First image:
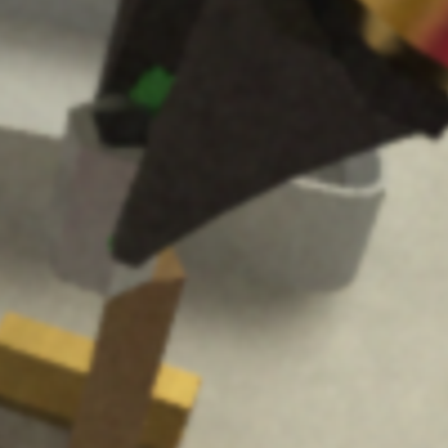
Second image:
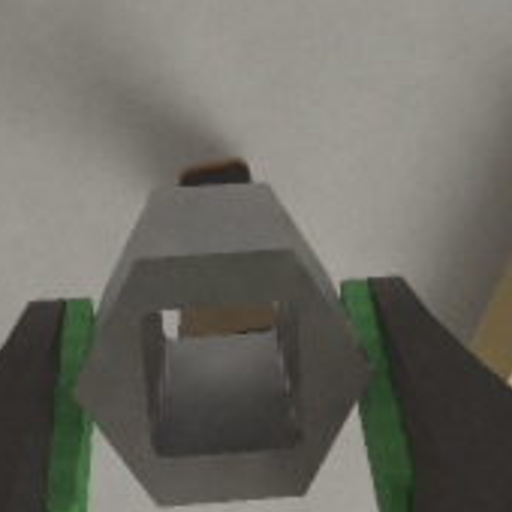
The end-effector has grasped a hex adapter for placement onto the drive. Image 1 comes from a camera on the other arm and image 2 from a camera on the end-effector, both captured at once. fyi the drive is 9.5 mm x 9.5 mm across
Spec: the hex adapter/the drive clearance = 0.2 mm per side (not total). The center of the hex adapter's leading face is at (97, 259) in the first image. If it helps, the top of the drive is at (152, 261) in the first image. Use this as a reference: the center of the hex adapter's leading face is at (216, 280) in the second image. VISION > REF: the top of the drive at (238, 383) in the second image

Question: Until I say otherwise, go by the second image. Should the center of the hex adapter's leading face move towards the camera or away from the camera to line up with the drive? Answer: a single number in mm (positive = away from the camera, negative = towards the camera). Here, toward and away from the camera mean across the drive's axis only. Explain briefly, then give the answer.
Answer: The second image: leading end at (216, 280), drive at (238, 383)
The first image: leading end at (97, 259), drive at (152, 261)
Let g be the gap along the axis, d the offset away from the second image's camera, and s the offset to the right in the second image
s ≈ -1.1 mm
In the second image it looks -9.0 mm out along the axis: 0.33 g + 0.94 d + 0.02 s = -9.0
In the first image it looks -2.0 mm out along the axis: 0.78 g + 0.23 d + 0.58 s = -2.0
Solving: g = 1.2 mm, d = -10.0 mm
Answer: 10.0
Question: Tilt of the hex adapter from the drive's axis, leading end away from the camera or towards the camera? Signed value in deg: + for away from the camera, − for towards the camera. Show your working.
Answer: If it were straight, the hex adapter would be seen about 14° from end-on
It's seen about 14° from end-on
Its tail end leans 14 - 14 = 0°
Answer: 0
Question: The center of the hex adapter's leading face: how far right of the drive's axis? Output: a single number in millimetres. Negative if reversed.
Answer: -1.1
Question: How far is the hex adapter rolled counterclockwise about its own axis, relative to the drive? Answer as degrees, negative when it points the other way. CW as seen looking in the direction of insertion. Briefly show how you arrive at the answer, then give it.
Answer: Across its leading end, its midline runs from (111, 288) to (321, 273)
Matched to the drive, that would run from (113, 302) to (319, 259)
So it's rolled about 8° clockwise
Answer: -8
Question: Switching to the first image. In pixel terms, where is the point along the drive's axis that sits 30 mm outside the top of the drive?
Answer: (188, 114)
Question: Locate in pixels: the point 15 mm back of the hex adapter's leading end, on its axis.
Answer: (113, 187)
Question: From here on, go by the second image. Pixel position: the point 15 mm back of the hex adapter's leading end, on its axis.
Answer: (220, 329)
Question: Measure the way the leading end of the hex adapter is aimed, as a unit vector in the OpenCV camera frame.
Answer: [-0.07, -0.26, 0.96]
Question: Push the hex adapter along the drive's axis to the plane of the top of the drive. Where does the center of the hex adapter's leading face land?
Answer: (216, 277)
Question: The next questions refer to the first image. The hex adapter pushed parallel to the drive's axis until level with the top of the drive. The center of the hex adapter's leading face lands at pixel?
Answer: (96, 265)
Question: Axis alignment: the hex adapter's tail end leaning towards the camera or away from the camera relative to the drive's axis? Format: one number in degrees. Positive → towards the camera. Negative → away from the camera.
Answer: 0
